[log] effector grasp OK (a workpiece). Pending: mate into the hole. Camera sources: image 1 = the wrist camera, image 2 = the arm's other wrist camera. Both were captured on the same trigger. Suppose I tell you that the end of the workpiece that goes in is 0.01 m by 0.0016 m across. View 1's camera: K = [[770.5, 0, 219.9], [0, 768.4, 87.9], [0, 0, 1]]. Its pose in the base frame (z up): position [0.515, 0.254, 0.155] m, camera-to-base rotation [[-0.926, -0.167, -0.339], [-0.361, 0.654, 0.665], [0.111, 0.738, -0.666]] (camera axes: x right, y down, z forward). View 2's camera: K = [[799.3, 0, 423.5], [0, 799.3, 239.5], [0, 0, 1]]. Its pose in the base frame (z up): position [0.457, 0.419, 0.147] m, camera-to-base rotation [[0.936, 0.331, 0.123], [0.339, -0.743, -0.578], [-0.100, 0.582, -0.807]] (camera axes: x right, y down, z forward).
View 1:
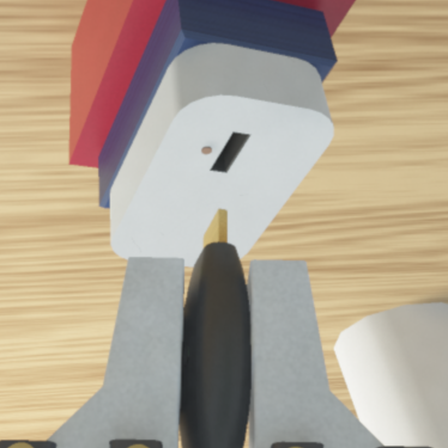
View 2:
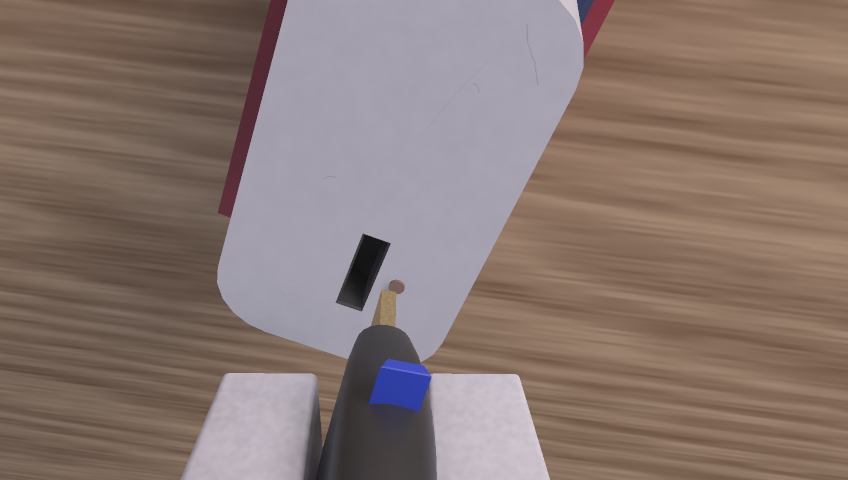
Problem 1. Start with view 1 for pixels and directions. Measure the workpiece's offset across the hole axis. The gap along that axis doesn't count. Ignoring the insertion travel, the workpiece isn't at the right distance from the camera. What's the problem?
It's too far from the camera.
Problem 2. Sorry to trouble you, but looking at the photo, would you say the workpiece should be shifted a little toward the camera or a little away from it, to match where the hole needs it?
toward
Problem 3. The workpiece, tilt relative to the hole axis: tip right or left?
right
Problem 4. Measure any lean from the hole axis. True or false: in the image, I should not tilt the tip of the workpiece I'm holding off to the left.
False
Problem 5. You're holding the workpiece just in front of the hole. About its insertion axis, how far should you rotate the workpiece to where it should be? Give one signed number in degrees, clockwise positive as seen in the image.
+5.1°
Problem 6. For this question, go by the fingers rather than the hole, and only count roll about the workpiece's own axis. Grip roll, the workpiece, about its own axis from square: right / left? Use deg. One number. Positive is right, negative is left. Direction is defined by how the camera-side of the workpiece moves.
14.0
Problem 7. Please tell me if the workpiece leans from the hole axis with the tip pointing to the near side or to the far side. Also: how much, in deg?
1.0° to the near side
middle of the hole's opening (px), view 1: (229, 152)
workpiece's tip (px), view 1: (215, 222)
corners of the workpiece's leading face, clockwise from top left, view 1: (218, 208), (226, 209), (211, 236), (203, 235)
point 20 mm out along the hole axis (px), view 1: (244, 248)
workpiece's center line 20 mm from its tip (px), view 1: (214, 332)
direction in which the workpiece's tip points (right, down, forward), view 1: [0.00, -0.76, 0.65]
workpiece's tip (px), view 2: (378, 323)
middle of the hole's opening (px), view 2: (362, 274)
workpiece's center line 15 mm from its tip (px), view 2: (373, 427)
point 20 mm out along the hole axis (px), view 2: (331, 391)
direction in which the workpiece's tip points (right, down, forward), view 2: [-0.01, -0.56, 0.83]
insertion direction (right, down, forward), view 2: [0.10, -0.58, 0.81]
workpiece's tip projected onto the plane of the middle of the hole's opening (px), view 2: (393, 255)
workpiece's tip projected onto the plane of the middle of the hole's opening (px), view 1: (207, 165)
